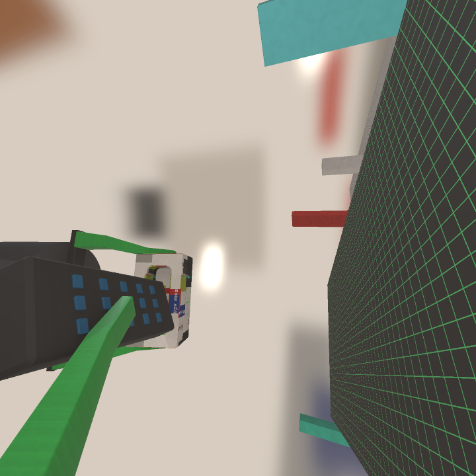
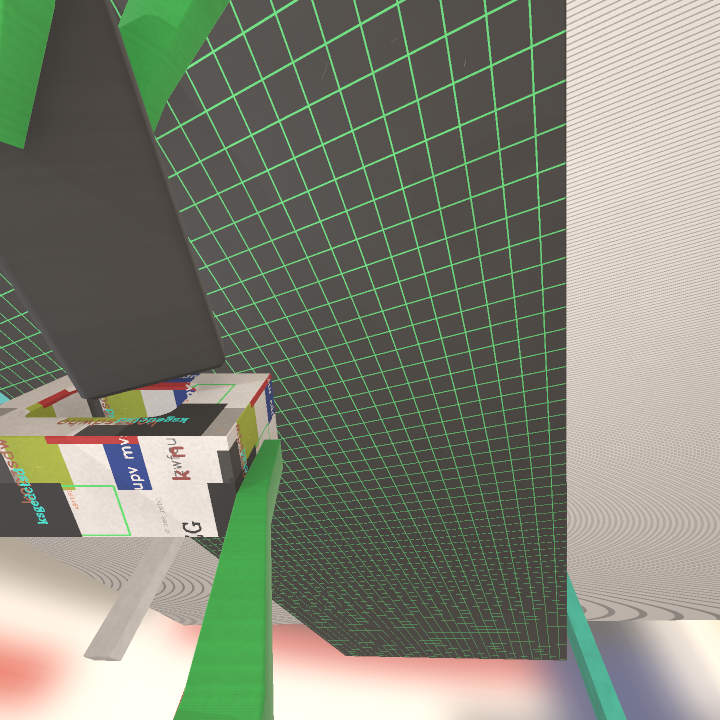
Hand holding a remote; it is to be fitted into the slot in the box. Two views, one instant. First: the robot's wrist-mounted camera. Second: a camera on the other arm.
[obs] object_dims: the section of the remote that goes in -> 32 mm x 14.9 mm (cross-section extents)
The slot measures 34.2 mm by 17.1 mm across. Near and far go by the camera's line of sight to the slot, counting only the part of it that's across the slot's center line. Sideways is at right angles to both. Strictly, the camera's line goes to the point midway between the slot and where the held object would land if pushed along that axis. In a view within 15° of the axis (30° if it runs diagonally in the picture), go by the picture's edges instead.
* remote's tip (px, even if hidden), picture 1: (159,308)
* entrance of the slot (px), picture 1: (156,291)
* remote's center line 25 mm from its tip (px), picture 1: (134,309)
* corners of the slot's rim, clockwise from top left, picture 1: (146,266), (170,266), (166,318), (141,318)
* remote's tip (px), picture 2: (163,372)
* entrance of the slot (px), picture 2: (117,398)
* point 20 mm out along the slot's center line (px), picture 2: (93,321)
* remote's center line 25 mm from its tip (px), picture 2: (120,278)
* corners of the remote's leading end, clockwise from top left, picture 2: (104,378), (220,350), (221,366), (90,400)
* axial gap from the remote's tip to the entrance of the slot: 5.0 mm
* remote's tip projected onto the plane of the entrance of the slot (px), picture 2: (167,389)
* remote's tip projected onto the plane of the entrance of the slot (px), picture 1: (162,307)
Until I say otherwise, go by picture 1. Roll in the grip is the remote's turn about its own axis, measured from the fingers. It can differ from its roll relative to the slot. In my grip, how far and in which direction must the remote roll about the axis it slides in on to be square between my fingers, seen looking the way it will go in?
23° clockwise
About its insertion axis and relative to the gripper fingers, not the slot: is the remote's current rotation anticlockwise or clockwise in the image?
anticlockwise
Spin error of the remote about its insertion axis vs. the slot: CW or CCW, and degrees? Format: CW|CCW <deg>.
CCW 23
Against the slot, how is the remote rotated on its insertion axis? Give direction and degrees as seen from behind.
Anticlockwise 23°
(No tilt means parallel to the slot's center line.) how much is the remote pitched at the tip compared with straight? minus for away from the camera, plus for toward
+6°
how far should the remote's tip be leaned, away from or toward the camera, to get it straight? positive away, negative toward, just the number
+6°
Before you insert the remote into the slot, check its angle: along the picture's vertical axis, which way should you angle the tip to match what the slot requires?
Up
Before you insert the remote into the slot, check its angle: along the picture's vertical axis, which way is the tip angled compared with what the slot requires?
Down
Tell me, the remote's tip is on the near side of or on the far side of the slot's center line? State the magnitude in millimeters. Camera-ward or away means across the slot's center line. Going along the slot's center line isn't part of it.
2.9 mm to the near side
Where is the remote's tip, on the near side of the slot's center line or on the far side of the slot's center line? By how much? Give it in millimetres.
2.9 mm to the near side
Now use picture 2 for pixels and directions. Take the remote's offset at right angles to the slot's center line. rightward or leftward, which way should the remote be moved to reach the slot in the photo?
leftward
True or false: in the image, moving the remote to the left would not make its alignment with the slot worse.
True
